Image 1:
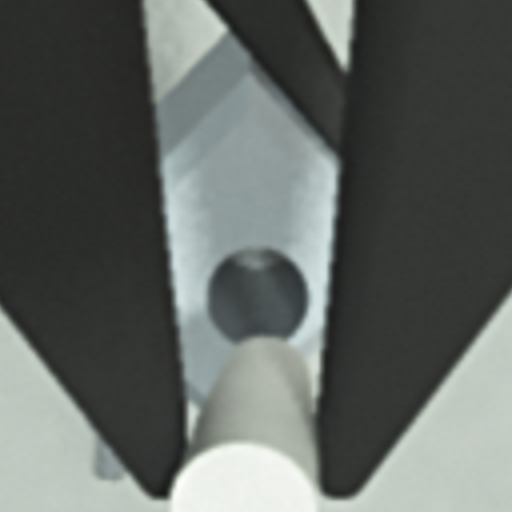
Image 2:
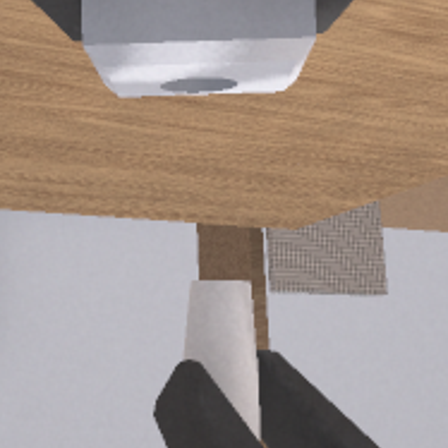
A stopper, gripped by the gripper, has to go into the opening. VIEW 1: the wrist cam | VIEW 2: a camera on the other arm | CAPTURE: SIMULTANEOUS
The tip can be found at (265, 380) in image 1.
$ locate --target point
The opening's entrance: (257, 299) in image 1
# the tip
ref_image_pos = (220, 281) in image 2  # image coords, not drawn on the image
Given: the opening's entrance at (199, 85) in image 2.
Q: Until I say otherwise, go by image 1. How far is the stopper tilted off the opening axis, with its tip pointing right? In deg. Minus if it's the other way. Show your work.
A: Tip at (265, 380)
20 mm back along its center line: (251, 468)
If it were straight, that would be at (268, 470)
The difference has a component of 17.0 px left
At about 11.56 px/mm, that's 17.0 / 11.56 = 1.5 mm
Its back end leans asin(1.5 / 20) = 4° that way, so its tip points right
Final answer: 4

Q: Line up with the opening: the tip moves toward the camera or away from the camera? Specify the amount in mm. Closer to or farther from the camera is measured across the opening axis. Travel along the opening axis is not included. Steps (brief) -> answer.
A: Image 1: tip at (265, 380), opening at (257, 299)
Image 2: tip at (220, 281), opening at (199, 85)
Let g be the gap along the axis, d the offset away from image 1's camera, and s the offset to the right in image 1
s ≈ 0.6 mm
In image 1 it looks 7.5 mm out along the axis: 0.33 g + 0.94 d = 7.5
In image 2 it looks 28.5 mm out along the axis: 0.98 g + 0.14 d + 0.13 s = 28.5
Solving: g = 29.3 mm, d = -2.3 mm
Final answer: away, 2.3 mm

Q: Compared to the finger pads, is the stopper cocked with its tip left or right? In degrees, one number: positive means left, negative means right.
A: -4
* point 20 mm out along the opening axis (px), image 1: (259, 367)
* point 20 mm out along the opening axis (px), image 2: (204, 219)
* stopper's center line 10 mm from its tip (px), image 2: (220, 350)
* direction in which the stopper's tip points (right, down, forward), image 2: [0.01, -0.99, 0.12]
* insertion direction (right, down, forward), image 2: [-0.04, -1.00, 0.07]
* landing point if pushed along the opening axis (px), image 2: (213, 83)
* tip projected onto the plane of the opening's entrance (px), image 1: (262, 278)

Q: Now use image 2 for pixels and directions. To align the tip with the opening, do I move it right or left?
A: left
